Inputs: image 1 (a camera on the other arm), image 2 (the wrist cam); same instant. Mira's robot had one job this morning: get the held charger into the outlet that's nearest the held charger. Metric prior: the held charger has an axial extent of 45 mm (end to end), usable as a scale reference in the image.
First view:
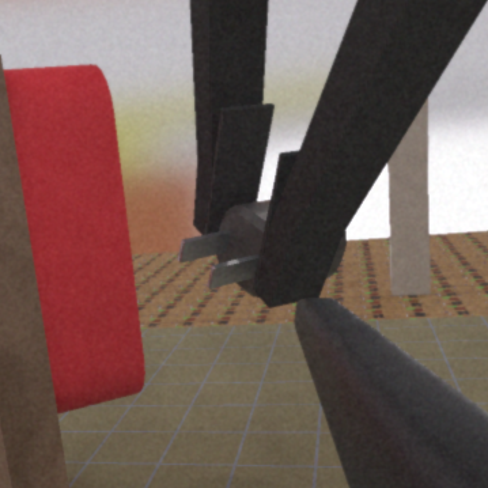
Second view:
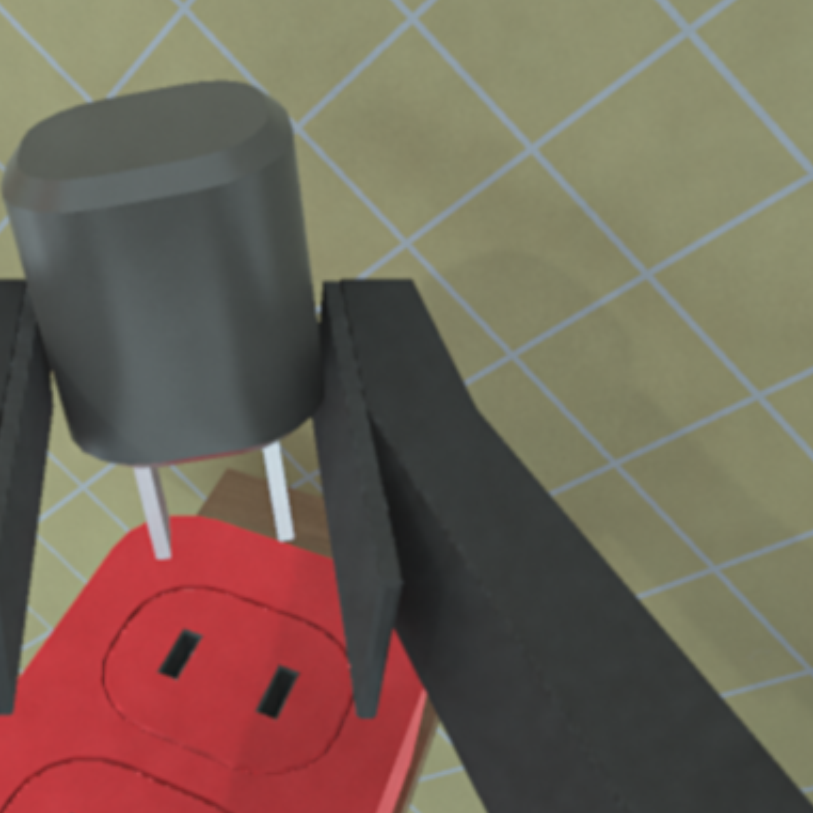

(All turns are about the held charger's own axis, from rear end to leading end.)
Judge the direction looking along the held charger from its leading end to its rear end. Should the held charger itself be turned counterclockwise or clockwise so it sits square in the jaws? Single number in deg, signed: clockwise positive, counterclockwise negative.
-1.5
